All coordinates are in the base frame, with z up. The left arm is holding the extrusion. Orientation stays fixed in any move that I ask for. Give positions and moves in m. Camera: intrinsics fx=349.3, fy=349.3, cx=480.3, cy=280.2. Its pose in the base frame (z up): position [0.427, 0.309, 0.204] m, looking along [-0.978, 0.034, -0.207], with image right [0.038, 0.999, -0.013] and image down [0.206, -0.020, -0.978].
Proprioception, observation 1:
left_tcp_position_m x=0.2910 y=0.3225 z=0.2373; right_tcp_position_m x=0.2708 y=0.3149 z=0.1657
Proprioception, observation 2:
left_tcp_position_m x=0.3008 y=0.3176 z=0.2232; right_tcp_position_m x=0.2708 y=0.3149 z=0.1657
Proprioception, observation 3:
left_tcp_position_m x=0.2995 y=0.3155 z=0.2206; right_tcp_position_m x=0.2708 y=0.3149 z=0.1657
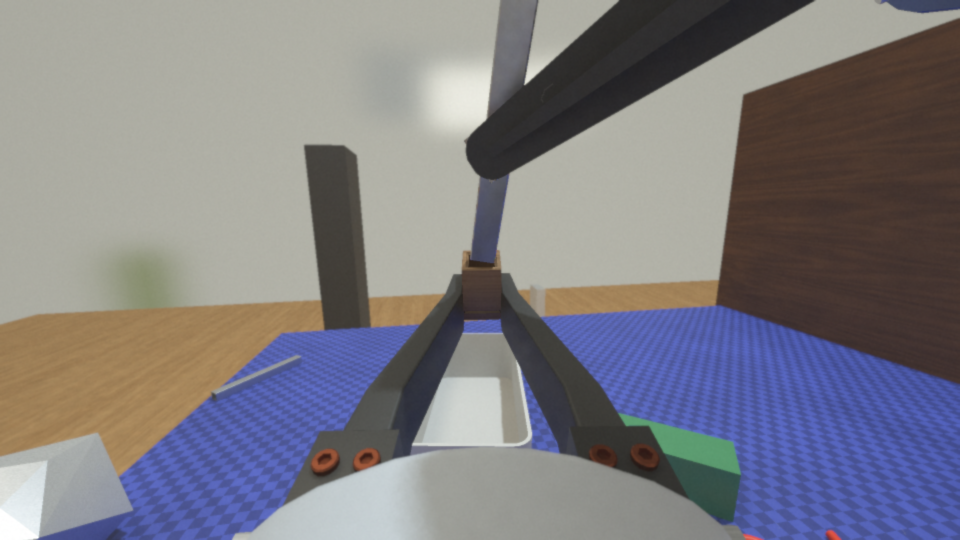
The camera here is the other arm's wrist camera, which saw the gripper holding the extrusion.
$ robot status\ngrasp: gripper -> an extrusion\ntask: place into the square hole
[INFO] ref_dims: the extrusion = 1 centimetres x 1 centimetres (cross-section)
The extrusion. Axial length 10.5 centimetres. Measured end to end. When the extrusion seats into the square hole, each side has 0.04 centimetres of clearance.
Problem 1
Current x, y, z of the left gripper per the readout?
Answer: x=0.2995 y=0.3155 z=0.2206
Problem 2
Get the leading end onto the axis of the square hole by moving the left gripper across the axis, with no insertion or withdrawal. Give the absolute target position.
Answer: x=0.2991 y=0.3147 z=0.2207
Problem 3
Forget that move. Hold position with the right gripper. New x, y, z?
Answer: x=0.2708 y=0.3149 z=0.1657
